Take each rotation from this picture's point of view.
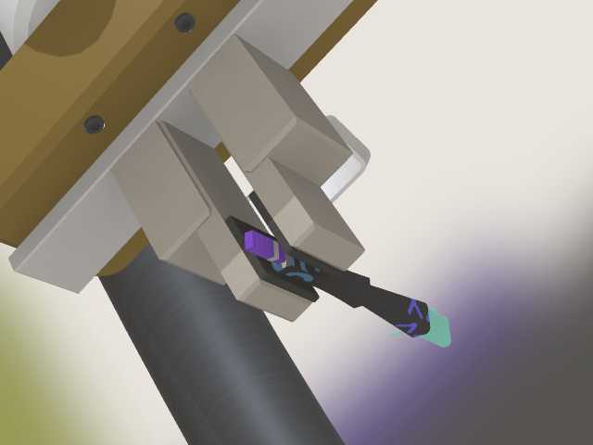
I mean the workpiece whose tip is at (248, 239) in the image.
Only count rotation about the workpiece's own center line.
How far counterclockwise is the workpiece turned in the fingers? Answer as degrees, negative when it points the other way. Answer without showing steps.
-28
